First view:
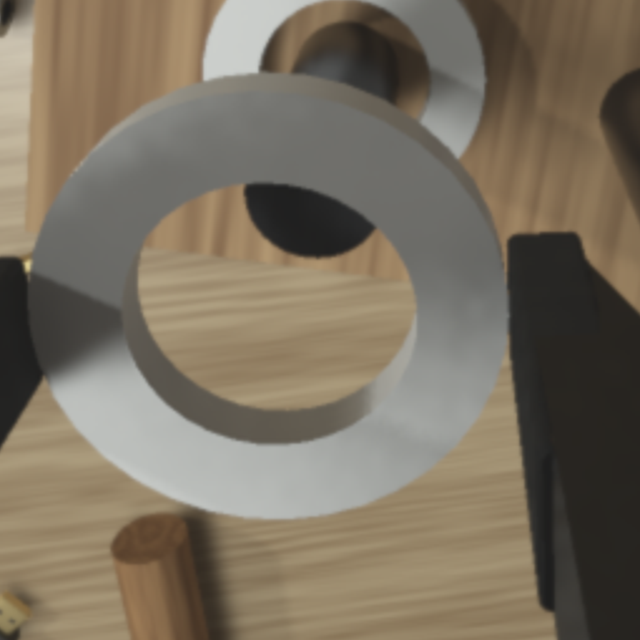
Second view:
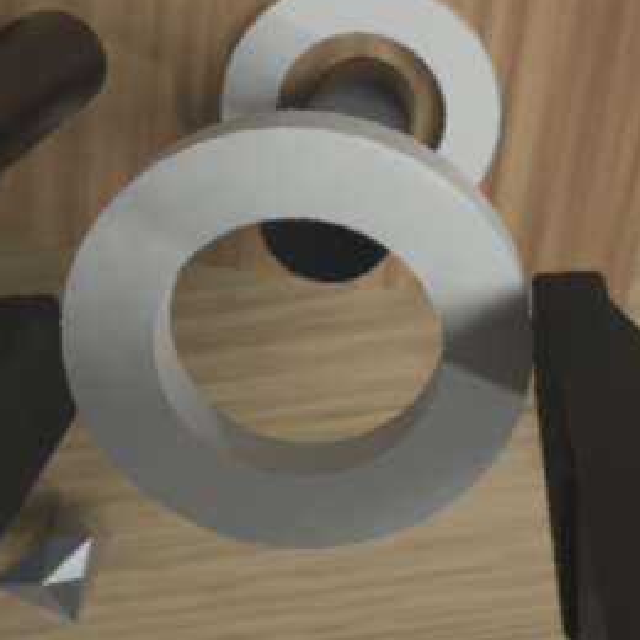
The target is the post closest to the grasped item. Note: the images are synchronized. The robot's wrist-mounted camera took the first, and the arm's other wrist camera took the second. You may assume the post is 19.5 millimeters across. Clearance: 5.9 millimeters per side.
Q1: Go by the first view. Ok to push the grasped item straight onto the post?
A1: Yes. It's lined up and straight, so guide it straight on.

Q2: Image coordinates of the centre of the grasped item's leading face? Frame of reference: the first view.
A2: [278, 289]

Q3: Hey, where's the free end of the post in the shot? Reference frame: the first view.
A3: [315, 194]

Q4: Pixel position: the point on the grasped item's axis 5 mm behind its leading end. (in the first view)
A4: [272, 311]

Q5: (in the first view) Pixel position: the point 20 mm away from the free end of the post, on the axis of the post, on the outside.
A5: [297, 261]

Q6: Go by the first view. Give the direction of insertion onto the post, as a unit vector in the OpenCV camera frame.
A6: [-0.03, -0.30, 0.95]

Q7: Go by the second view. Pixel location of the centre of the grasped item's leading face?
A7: [307, 323]

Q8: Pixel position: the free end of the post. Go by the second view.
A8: [328, 219]

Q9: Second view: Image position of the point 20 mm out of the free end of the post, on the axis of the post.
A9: [308, 281]

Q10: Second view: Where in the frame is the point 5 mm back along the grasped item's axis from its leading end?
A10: [301, 344]

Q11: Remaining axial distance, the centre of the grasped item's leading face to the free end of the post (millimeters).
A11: 28.8 mm

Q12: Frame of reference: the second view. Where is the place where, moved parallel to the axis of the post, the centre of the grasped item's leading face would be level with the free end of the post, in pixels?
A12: [336, 226]

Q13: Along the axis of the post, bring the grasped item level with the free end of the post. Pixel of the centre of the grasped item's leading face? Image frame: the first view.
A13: [307, 187]

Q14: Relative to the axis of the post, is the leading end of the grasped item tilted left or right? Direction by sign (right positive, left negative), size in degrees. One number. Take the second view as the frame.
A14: 0

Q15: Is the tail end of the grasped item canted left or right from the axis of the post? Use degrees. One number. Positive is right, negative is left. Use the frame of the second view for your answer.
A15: 0
